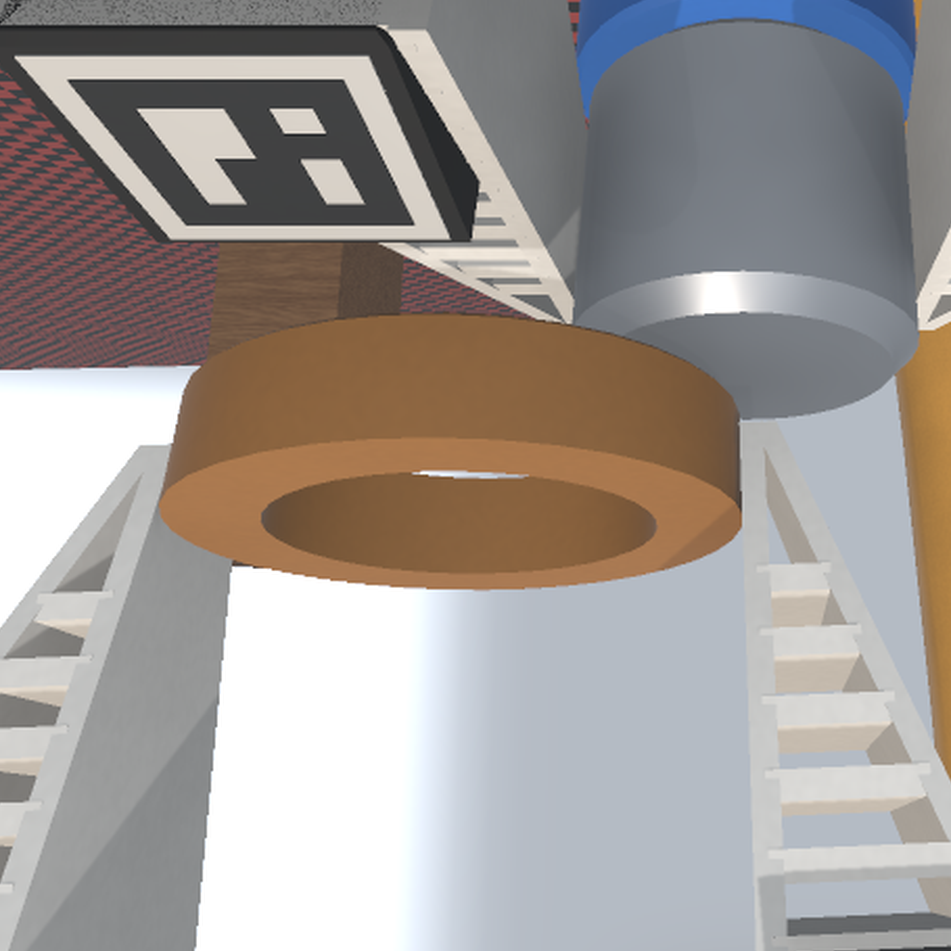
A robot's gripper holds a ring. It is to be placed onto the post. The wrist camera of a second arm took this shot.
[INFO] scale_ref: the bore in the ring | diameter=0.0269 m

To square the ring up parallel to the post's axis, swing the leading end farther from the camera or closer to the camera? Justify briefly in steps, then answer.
If it were straight, the ring would be seen about 72° from end-on
It's seen about 70° from end-on
Its tail end leans 72 - 70 = 2° closer to the camera, so its leading end points farther from the camera
Answer: Closer
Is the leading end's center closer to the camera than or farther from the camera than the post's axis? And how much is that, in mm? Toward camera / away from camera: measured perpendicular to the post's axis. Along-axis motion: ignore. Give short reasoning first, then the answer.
Leading end at [474, 423], post at [745, 371]
Gap along the axis ≈ 3.5 mm
Pushed straight on, it lands at [480, 378]
Its miss has a component of 19.2 px farther from the camera
Scale that way ≈ 4.75 px/mm
Offset = 19.2 / 4.75 = 4.0 mm
Answer: 4.0 mm farther
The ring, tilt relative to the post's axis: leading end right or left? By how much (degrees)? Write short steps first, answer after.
Leading end at [474, 423]
10 mm back along its center line: [463, 560]
If it were straight, that would be at [458, 561]
The difference has a component of 5.3 px right
At about 14.67 px/mm, that's 5.3 / 14.67 = 0.4 mm
Its tail end leans asin(0.4 / 10) = 2° that way, so its leading end points left
Answer: 2° left
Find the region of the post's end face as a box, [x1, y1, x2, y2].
[596, 312, 893, 419]
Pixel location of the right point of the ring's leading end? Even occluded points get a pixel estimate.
[737, 425]
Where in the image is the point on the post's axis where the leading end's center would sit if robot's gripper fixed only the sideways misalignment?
[744, 417]
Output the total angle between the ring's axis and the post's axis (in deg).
3
